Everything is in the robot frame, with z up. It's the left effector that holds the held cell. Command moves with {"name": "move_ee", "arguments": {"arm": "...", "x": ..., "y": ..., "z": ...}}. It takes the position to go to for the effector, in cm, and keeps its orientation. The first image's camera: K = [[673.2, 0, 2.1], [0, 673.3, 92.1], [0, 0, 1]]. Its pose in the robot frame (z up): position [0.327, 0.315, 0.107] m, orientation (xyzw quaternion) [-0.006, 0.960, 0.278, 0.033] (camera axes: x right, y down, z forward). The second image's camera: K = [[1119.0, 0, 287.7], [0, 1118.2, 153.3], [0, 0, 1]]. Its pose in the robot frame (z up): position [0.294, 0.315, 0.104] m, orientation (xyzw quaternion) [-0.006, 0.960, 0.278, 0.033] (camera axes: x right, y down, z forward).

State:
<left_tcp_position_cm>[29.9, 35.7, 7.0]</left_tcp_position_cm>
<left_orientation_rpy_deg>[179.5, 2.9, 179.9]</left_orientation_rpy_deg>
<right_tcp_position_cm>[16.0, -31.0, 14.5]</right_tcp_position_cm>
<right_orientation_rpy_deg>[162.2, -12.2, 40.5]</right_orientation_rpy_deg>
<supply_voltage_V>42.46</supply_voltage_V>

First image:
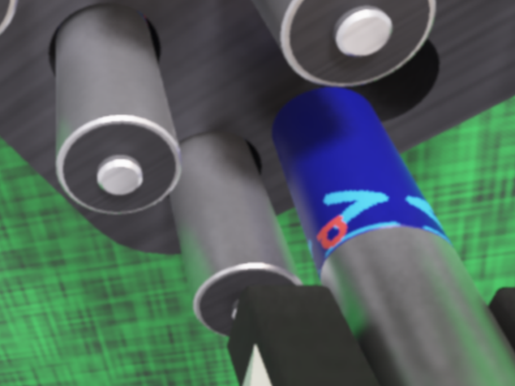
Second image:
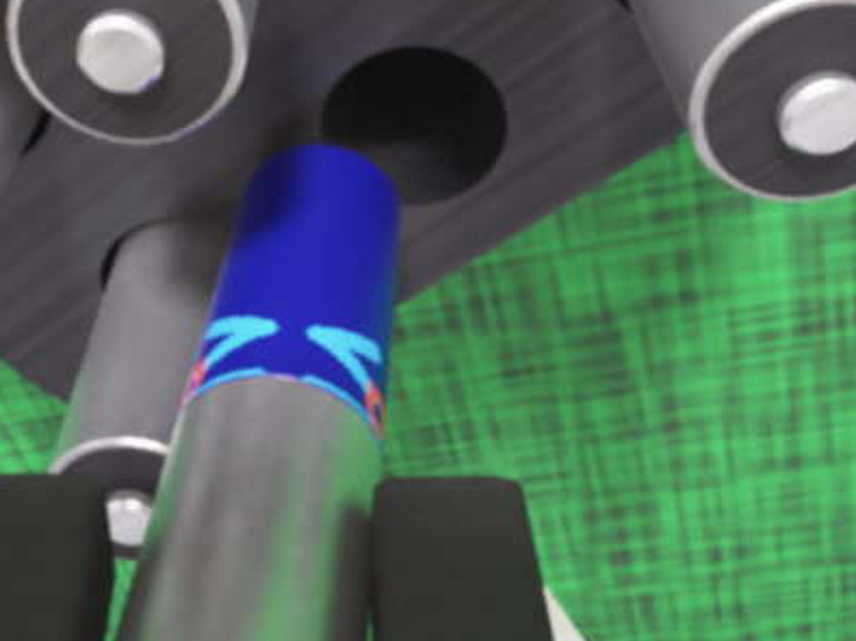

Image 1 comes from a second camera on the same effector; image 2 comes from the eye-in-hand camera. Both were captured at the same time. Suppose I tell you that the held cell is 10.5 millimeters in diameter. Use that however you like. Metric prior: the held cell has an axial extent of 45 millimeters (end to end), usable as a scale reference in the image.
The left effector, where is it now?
[29.9, 35.7, 7.0]
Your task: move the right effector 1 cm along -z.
{"name": "move_ee", "arguments": {"arm": "right", "x": 16.0, "y": -31.0, "z": 13.5}}
